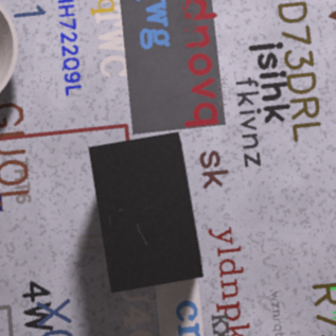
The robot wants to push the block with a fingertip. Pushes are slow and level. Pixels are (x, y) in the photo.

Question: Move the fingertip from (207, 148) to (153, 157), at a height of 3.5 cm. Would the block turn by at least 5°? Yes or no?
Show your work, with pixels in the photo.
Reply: In the photo, it goes mostly left.
The center of mass is at (150, 208).
The push's line passes above the center of mass.
Pushing left, above the center of mass, turns it counterclockwise.
Answer: Yes
